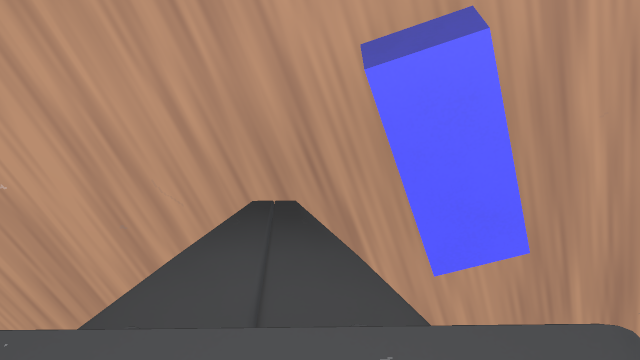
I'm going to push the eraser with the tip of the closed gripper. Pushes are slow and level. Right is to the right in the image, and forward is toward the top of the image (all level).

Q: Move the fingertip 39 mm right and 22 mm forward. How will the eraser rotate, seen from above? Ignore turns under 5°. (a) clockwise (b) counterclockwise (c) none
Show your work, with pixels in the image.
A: The push goes from (274, 205) to (450, 125).
In the image, it goes mostly right.
The center of mass is at (451, 156).
The push's line passes above the center of mass.
Pushing right, above the center of mass, turns it clockwise.
Answer: a

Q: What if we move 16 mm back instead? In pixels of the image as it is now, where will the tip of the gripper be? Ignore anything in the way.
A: (277, 253)

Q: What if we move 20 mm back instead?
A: (278, 265)

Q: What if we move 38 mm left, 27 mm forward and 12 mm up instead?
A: (64, 133)
